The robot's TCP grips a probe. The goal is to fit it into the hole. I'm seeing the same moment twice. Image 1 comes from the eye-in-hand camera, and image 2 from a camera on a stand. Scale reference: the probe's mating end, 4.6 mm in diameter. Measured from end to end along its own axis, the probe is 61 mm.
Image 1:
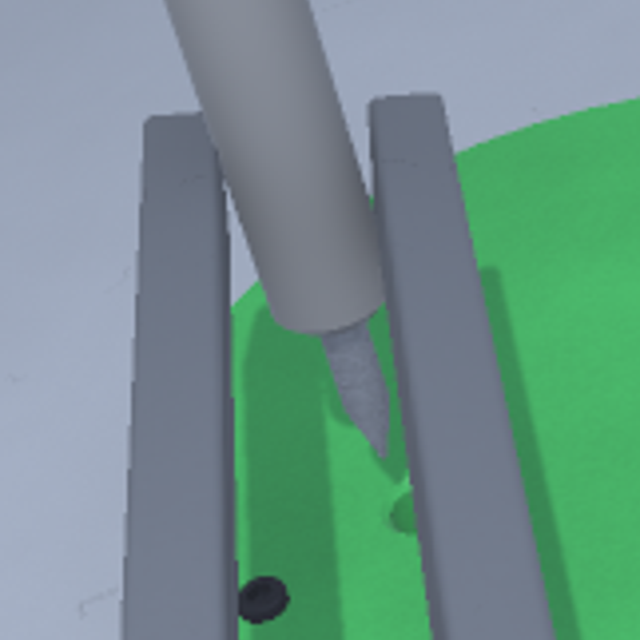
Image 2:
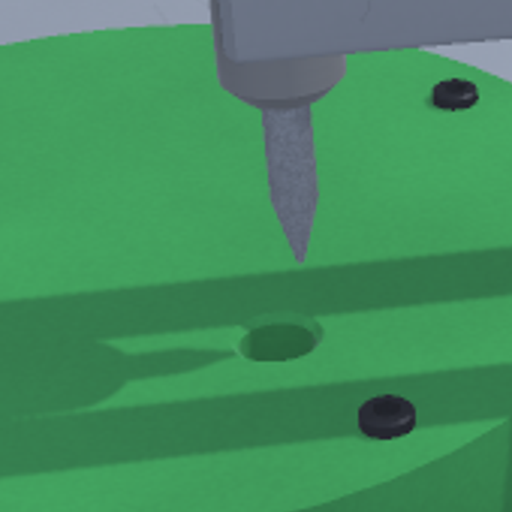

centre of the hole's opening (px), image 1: [423, 502]
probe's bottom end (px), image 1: [384, 456]
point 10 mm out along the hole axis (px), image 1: [395, 428]
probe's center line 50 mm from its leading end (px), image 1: [242, 17]
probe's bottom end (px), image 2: [300, 261]
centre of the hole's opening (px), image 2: [276, 336]
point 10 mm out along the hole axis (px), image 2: [268, 249]
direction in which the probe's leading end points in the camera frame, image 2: [0.03, 0.89, 0.46]
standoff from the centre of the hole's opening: 9.2 mm
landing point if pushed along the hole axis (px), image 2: [307, 341]
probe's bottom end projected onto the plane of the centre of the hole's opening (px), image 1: [410, 524]
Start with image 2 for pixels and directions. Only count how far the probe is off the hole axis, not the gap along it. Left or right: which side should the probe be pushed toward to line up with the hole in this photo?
left
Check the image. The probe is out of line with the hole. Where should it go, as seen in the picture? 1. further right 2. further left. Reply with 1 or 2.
2
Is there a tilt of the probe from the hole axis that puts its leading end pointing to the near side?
yes
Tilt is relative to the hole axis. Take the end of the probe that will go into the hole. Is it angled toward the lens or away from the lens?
Toward the lens
